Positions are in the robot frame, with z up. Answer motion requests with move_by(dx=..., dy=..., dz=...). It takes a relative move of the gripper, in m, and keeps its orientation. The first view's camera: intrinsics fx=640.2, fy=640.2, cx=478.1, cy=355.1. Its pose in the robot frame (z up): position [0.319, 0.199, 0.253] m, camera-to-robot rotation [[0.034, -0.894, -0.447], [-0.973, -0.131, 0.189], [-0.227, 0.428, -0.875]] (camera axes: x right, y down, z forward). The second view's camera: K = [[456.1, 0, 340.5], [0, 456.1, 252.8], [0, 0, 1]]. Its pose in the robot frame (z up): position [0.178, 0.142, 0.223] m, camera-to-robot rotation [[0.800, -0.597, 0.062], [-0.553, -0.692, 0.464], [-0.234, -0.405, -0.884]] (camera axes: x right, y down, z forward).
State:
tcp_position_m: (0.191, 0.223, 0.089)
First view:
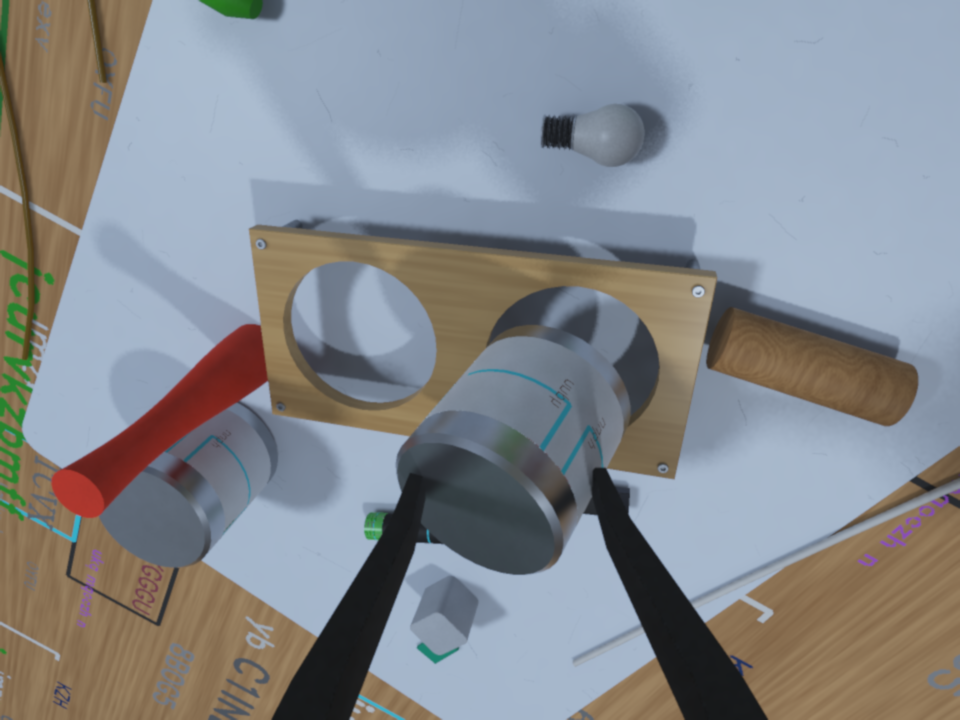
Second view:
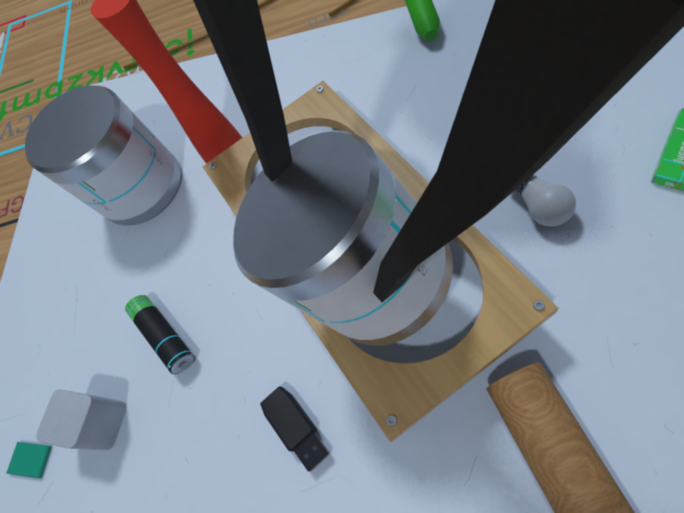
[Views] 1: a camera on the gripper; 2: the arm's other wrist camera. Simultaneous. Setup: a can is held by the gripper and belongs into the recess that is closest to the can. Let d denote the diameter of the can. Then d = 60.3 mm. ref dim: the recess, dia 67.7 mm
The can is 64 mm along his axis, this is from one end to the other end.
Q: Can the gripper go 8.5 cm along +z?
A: move_by(dx=0.000, dy=0.000, dz=0.085)
